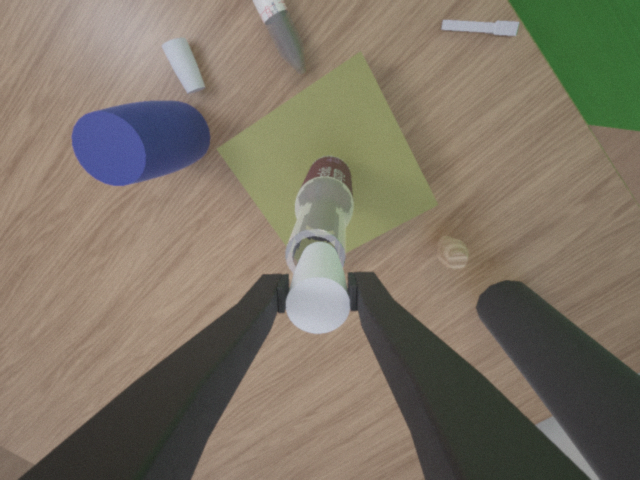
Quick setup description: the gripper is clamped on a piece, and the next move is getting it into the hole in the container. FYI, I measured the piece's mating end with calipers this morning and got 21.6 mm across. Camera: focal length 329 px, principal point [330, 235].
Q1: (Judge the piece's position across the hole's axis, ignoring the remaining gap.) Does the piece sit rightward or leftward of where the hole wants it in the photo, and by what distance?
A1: Rightward, 2.4 mm
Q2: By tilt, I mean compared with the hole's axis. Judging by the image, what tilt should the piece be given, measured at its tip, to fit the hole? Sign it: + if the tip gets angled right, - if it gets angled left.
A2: 2°
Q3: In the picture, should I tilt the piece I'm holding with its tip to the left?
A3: No
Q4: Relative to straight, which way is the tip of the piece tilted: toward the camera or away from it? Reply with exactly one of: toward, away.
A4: away
